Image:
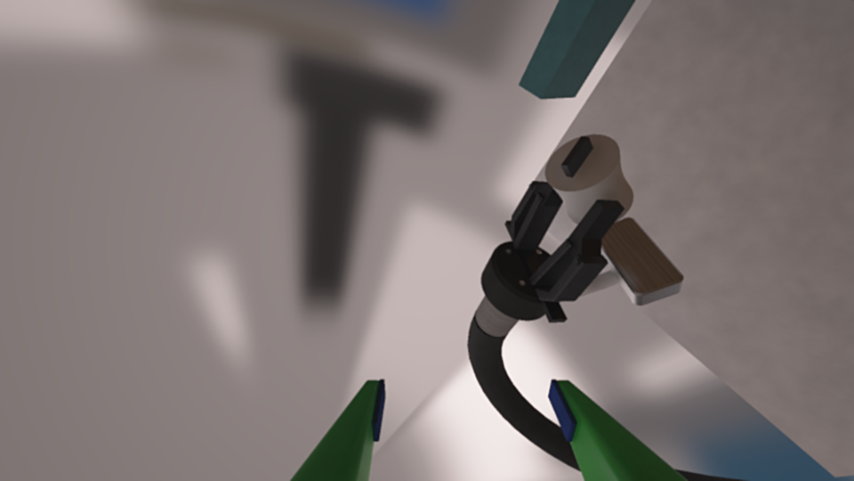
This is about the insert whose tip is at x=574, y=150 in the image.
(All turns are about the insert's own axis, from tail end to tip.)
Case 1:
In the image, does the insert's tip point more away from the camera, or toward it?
Toward
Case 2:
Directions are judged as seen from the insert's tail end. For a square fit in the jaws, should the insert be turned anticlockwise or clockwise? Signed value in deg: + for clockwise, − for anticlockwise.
-32
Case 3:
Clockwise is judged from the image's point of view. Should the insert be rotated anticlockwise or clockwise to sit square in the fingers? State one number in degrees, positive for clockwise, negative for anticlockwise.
32
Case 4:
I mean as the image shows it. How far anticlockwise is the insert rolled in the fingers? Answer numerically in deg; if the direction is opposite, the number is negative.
32
